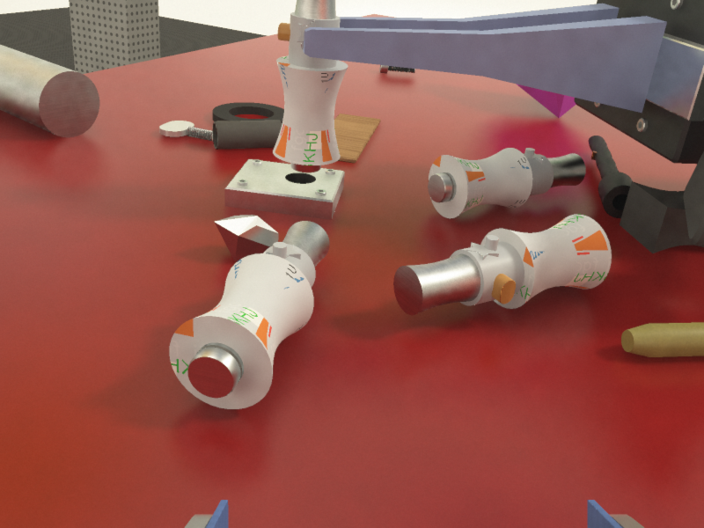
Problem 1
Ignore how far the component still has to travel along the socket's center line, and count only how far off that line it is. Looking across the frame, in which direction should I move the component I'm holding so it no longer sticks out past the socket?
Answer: To the left.
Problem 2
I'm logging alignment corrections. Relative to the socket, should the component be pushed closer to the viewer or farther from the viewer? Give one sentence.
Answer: It should be pushed farther from the viewer.
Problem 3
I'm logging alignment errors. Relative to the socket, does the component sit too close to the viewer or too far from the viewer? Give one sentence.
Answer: It sits too close to the viewer.
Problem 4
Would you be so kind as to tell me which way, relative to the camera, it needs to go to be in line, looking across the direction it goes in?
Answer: Away from the camera
